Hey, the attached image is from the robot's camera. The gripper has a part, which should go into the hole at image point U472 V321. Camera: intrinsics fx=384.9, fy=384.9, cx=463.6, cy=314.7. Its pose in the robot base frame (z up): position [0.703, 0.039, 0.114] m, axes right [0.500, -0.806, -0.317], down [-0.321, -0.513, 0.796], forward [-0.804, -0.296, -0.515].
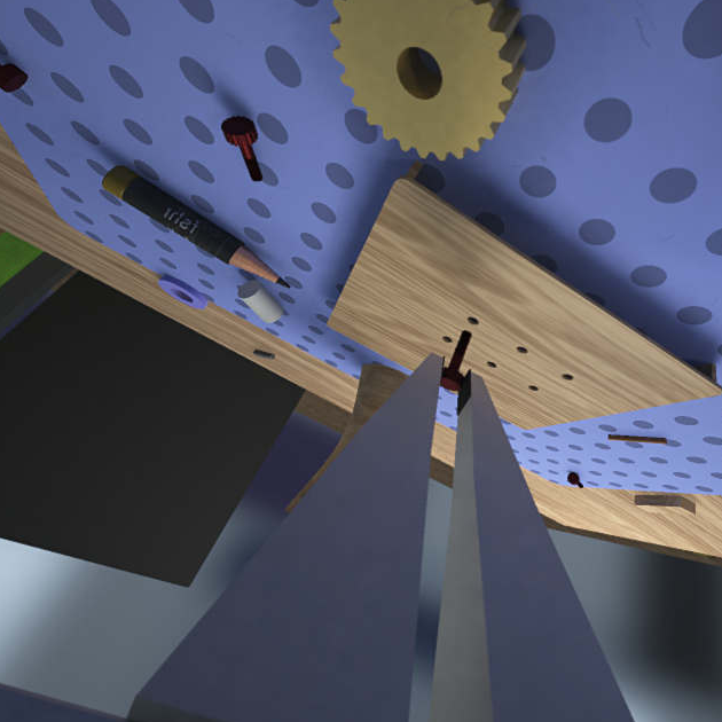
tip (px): (467, 333)
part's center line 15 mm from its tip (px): (456, 361)
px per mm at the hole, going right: 2.0
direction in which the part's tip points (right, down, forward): [0.32, -0.80, 0.52]
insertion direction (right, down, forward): [0.32, -0.80, 0.52]
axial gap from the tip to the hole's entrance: 16.3 mm
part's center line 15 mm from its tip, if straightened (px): (456, 361)
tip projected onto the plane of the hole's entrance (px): (478, 304)
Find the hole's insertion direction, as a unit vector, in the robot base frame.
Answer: [0.00, 0.00, -1.00]
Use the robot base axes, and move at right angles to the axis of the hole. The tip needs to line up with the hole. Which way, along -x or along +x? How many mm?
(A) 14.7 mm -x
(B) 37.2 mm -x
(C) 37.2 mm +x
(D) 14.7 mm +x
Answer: A
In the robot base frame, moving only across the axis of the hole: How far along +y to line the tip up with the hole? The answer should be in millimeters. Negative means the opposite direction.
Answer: -6.3
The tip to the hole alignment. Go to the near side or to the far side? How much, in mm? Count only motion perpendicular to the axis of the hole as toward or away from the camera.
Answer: 16.0 mm to the far side
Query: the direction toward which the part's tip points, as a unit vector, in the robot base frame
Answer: [0.00, 0.00, -1.00]
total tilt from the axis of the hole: 0°
